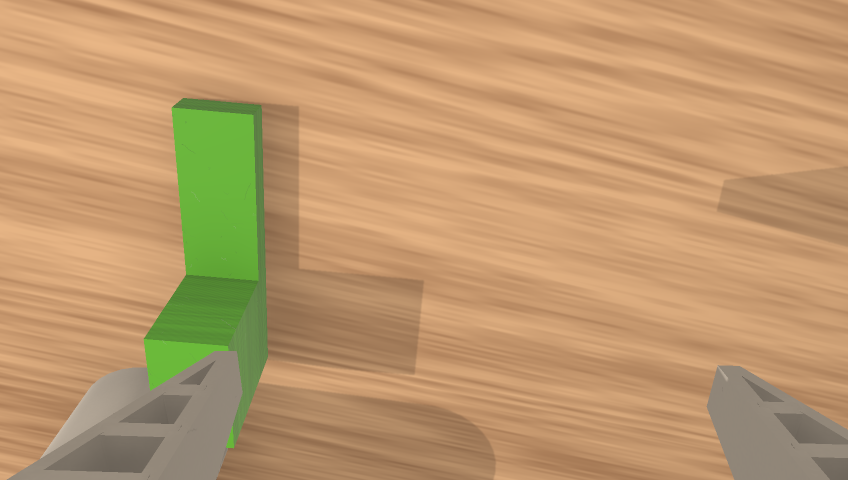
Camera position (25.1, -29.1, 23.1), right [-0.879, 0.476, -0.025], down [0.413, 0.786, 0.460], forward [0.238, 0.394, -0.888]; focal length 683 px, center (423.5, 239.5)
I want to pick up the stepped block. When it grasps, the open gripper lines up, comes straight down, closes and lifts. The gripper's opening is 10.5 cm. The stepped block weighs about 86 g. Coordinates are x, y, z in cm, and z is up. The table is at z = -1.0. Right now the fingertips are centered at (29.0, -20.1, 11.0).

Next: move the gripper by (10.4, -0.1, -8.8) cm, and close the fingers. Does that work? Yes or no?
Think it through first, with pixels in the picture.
Open fingertips: (72, 323) and (353, 331)
Their height above the table: 3.3 cm
Way in: clear.
The fingers overlap it by 2.2 cm from their tips.
Width at the pads: 2.9 cm
Once gripped, the pads press on it head-on.
Weight: about 86 g
Center of mass: (216, 312), 0.0 cm horizontally from the middle of where it's gripped
The pads can hold that.
Answer: Yes

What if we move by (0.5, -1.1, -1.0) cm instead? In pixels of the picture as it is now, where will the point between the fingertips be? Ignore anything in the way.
(432, 325)

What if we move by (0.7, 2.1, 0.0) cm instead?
(487, 454)

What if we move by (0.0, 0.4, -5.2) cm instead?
(471, 273)

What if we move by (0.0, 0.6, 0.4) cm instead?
(485, 409)

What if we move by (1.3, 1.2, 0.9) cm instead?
(447, 466)

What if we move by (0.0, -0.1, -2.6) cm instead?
(468, 311)

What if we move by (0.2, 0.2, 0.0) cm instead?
(472, 387)
